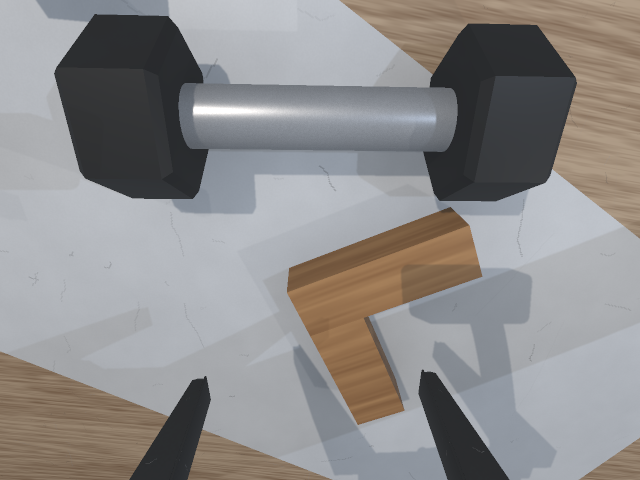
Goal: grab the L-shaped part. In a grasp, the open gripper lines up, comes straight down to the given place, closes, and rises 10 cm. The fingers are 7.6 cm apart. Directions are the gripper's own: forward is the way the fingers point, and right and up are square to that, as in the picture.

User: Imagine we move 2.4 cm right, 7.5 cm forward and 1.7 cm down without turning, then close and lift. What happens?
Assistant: It's held firmly, and lifts cleanly.
